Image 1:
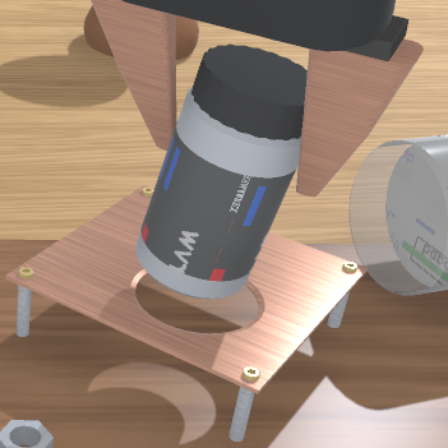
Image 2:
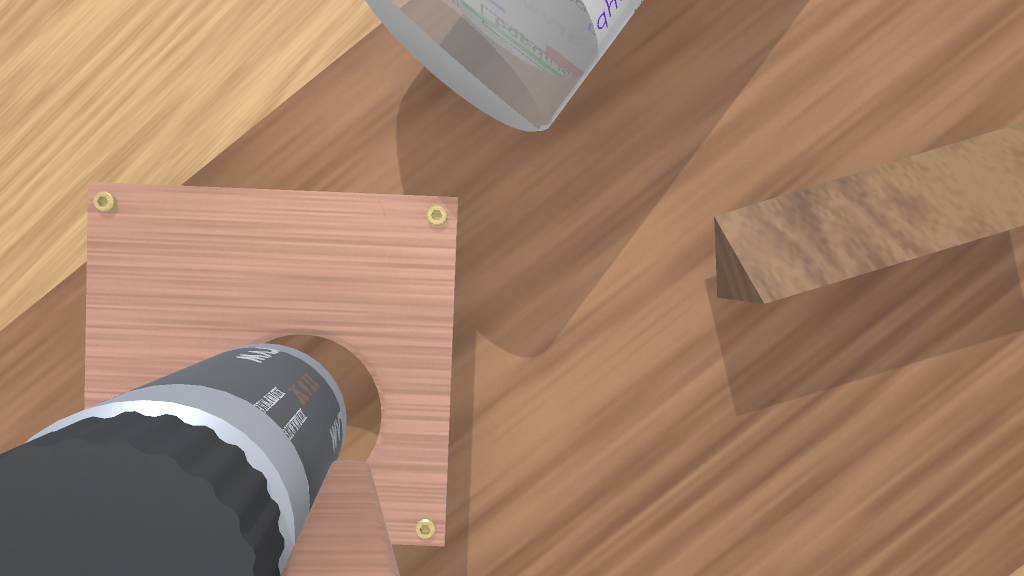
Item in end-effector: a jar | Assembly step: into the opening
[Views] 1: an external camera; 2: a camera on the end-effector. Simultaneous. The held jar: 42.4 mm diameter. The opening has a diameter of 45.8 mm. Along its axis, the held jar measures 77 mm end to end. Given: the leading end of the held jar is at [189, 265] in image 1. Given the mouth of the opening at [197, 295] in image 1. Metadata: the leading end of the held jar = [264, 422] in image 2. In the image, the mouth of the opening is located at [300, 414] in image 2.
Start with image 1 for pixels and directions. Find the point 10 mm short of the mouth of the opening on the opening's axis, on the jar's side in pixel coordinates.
[201, 272]

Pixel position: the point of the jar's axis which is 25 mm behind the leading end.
[211, 209]

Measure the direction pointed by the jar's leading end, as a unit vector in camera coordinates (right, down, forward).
[-0.21, 0.76, 0.62]

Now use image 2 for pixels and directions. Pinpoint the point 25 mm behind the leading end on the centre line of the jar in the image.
[231, 454]

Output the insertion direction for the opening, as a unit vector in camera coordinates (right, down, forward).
[0.00, -0.03, 1.00]

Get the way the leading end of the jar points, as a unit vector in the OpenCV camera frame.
[-0.17, -0.02, 0.98]

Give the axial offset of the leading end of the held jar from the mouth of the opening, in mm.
10.6

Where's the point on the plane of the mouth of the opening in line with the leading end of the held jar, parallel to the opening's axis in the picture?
[281, 411]

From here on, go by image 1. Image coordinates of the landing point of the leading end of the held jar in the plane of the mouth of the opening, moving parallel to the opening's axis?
[185, 289]

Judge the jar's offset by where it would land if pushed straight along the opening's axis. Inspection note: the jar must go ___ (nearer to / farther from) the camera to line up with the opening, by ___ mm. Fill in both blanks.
Nearer to, 2.8 mm

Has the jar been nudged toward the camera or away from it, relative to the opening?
Away from it

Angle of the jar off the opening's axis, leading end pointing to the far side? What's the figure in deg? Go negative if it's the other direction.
3

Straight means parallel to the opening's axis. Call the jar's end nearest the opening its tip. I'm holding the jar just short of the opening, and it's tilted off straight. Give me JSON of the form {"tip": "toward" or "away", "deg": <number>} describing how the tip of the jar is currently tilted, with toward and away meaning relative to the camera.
{"tip": "away", "deg": 3}

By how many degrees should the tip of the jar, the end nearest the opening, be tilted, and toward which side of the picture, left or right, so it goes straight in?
9° to the right

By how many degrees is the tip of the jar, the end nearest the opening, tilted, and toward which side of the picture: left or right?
9° to the left
